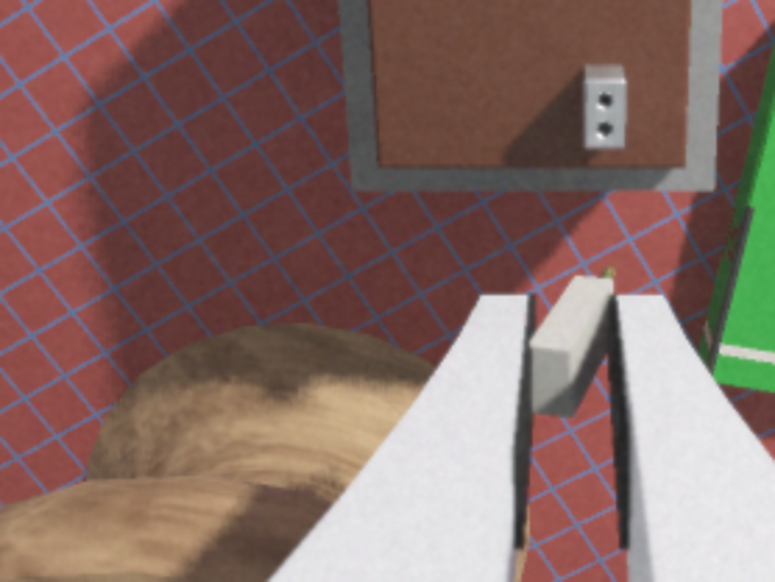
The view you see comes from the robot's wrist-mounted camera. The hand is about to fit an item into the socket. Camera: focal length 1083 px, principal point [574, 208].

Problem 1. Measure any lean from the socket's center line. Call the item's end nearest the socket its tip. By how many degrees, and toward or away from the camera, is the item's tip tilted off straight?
3 degrees, away from the camera.
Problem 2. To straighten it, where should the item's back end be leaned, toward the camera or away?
It should be leaned away from the camera.
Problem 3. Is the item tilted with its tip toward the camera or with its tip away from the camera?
It's tilted 3° with its tip away from the camera.
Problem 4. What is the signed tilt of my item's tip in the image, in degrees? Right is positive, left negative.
14°
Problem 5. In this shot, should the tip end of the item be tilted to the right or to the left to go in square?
It should be tilted to the left.
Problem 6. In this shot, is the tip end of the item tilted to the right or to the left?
It's tilted to the right.
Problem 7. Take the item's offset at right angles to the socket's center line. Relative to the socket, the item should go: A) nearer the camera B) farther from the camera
A
